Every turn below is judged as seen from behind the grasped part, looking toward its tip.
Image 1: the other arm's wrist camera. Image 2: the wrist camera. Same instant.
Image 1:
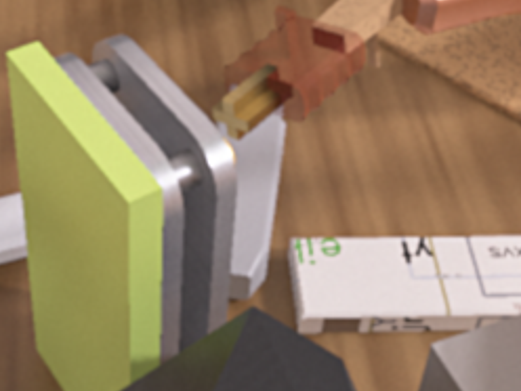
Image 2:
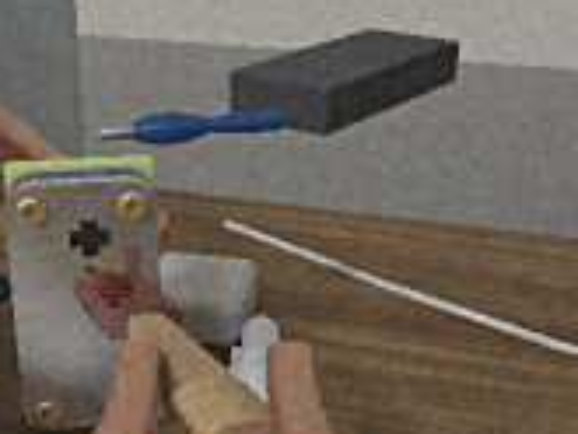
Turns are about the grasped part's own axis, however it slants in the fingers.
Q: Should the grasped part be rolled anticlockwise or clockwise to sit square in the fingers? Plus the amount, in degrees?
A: Anticlockwise, 12 degrees
